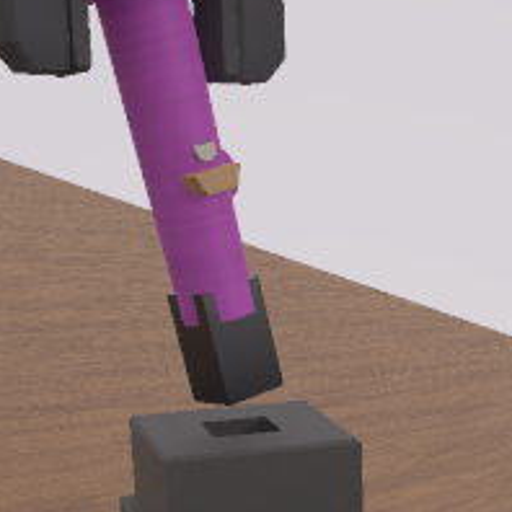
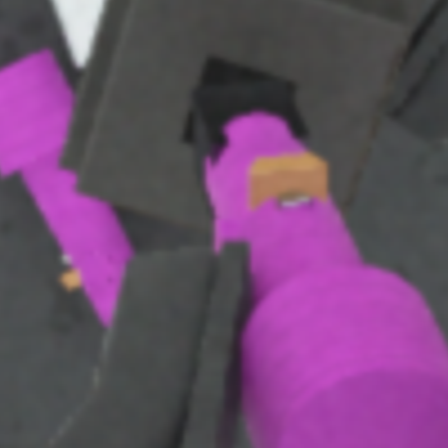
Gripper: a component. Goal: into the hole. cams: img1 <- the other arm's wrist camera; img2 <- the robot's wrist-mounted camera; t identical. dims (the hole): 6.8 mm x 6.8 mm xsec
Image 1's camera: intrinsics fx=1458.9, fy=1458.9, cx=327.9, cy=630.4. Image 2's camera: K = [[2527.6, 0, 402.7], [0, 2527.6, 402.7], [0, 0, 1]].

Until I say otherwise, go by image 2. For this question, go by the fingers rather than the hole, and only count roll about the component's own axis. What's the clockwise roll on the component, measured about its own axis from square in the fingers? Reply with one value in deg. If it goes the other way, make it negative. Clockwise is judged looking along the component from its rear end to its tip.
1
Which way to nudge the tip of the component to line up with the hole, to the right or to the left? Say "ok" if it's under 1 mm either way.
ok
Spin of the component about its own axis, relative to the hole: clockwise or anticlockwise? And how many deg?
20° anticlockwise
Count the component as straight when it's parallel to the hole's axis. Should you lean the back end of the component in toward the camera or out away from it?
toward
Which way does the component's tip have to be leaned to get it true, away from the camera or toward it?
Away
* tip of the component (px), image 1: (239, 394)
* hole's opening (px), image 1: (240, 426)
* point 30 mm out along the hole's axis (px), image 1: (224, 106)
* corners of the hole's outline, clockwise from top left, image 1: (200, 422), (264, 416), (282, 430), (214, 437)
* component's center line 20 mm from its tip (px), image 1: (188, 188)
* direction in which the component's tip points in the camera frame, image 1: [0.22, 0.90, 0.37]
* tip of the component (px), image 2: (238, 125)
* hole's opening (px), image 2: (239, 112)
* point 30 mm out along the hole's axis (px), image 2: (232, 256)
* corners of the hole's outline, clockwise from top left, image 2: (207, 54), (298, 83), (270, 169), (179, 141)
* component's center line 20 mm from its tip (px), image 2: (287, 245)
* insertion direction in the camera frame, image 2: [-0.05, -0.40, 0.92]
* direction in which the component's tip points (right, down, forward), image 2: [-0.21, -0.47, 0.86]
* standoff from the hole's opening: 3 mm
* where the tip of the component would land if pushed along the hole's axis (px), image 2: (239, 111)
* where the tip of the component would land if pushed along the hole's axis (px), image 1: (240, 426)
